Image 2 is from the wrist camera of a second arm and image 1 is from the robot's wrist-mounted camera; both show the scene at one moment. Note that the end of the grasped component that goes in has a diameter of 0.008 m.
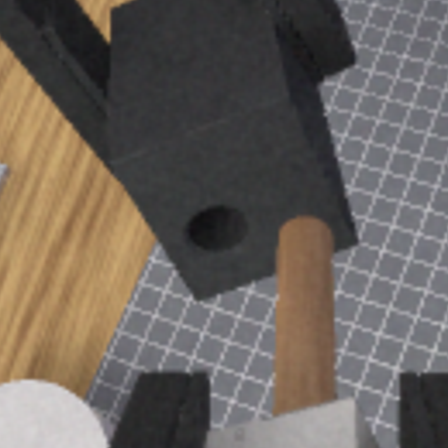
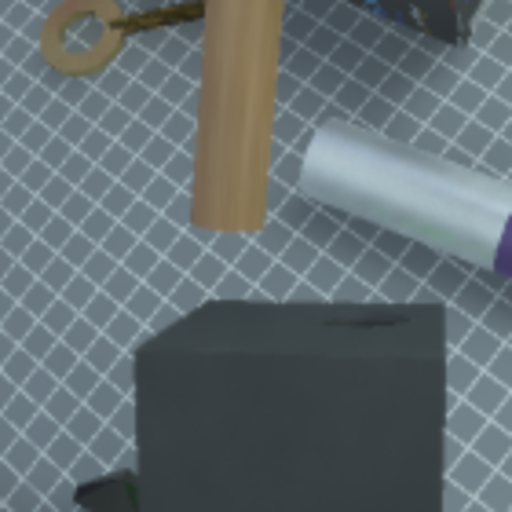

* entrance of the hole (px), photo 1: (218, 232)
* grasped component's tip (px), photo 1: (305, 238)
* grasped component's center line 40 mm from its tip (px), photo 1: (305, 434)
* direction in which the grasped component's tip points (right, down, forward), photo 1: [0.00, -0.59, 0.81]
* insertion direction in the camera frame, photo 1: [-0.14, -0.64, 0.75]
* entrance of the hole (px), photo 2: (358, 318)
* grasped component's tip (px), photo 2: (227, 224)
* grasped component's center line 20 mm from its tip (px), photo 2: (241, 38)
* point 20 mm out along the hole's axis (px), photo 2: (359, 133)
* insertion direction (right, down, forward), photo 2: [0.00, 0.99, 0.15]
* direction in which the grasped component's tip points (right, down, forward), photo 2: [-0.09, 0.96, 0.27]
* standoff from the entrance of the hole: 10.2 mm
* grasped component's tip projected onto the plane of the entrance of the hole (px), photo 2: (228, 318)
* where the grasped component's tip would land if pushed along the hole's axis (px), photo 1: (296, 195)
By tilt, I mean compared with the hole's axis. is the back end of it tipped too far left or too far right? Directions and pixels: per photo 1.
left
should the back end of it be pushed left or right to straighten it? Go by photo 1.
right
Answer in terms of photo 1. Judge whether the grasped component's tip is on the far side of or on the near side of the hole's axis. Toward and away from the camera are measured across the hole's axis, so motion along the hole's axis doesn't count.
near side
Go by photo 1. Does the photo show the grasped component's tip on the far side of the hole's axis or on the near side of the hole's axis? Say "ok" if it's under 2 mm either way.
near side
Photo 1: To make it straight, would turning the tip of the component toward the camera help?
Yes
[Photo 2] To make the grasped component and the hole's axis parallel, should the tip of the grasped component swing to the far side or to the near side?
near side
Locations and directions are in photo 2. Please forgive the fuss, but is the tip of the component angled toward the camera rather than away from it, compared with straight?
No
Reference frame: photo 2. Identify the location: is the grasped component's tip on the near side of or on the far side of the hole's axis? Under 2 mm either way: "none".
none
